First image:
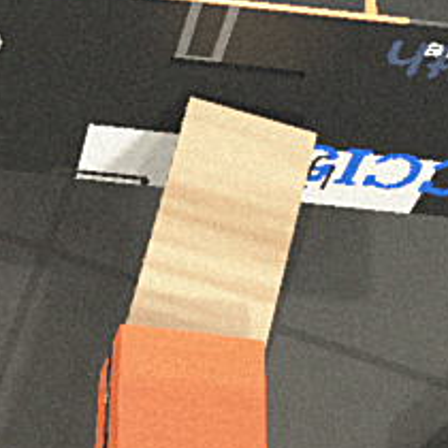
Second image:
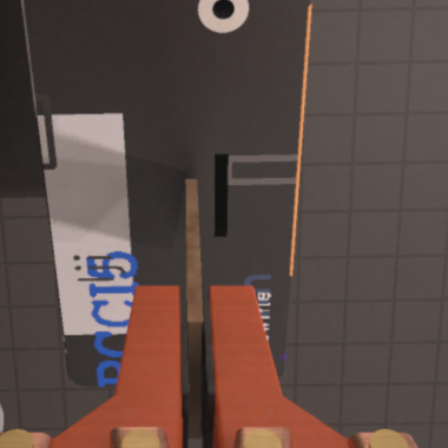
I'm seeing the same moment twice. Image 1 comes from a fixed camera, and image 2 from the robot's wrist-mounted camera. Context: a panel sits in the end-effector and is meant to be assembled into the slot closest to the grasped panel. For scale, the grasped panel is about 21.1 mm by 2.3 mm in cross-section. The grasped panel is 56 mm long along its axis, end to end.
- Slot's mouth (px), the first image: [236, 69]
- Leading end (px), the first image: [252, 118]
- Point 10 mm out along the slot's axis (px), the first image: [235, 121]
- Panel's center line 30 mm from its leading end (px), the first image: [211, 274]
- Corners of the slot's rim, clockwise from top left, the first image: [171, 56], [306, 71], [301, 81], [167, 67]
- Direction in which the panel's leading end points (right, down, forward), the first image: [0.29, -0.87, 0.40]
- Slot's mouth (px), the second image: [221, 196]
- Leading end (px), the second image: [190, 224]
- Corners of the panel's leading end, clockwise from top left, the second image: [185, 178], [197, 178], [195, 268], [185, 268]
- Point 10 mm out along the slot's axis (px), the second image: [223, 224]
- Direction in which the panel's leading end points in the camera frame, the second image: [0.01, -0.36, 0.93]
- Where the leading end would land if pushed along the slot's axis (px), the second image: [190, 212]
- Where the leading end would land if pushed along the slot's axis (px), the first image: [252, 95]

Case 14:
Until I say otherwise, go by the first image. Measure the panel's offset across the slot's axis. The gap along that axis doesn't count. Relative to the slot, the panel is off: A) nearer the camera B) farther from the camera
B

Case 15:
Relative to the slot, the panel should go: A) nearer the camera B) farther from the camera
A

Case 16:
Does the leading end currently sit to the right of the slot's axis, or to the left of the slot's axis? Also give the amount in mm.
Right, 2.5 mm

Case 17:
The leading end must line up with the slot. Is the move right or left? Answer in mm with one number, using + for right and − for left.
-2.5

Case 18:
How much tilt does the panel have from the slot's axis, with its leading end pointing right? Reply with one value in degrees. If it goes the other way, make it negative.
11

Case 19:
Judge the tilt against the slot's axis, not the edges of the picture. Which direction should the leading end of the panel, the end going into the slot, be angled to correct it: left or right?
left
